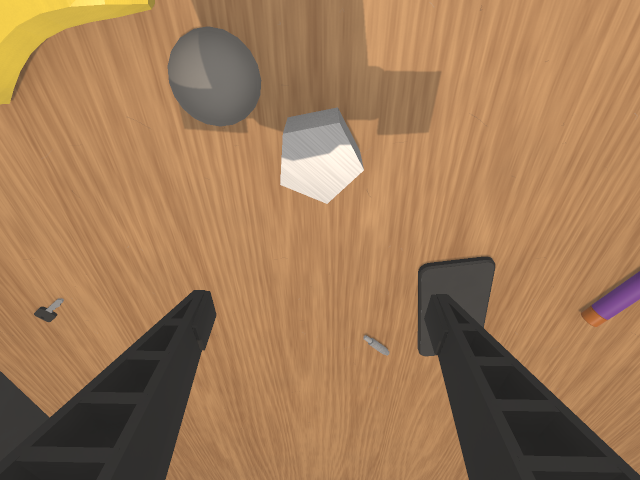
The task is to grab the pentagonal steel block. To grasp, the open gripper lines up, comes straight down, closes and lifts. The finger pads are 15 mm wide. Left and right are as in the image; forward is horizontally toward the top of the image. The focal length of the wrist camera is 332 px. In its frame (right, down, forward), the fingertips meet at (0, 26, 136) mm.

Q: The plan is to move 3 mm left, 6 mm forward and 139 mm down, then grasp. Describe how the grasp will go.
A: It's held firmly, and lifts cleanly.

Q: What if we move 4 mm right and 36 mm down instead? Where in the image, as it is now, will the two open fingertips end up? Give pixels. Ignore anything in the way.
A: (241, 247) and (417, 250)

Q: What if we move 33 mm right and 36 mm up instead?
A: (286, 387) and (558, 392)

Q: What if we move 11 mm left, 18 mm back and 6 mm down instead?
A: (200, 321) and (391, 324)

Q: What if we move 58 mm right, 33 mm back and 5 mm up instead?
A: (353, 361) and (544, 364)
